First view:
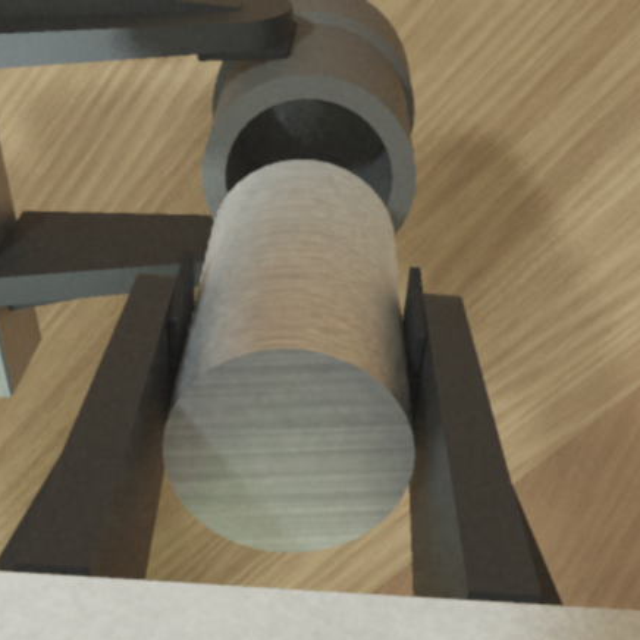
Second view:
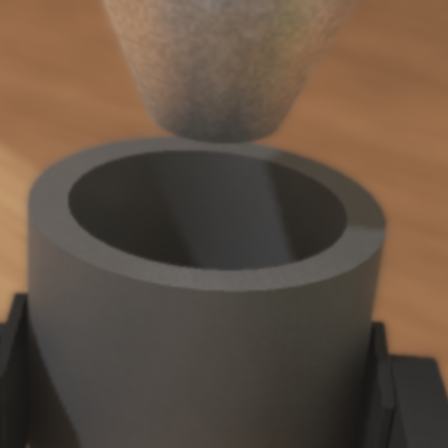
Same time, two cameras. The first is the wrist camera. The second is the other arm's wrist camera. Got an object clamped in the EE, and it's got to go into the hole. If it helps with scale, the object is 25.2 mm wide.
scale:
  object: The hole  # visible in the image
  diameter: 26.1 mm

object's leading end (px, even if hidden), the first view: (306, 202)
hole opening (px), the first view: (308, 180)
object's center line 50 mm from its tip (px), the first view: (293, 383)
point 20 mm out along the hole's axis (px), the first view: (305, 234)
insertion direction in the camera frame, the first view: [0.01, -0.52, 0.86]
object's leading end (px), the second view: (215, 118)
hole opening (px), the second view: (208, 205)
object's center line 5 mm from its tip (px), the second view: (219, 63)
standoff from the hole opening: 8.6 mm
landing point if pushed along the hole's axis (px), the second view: (208, 206)
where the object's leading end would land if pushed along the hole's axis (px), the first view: (307, 180)
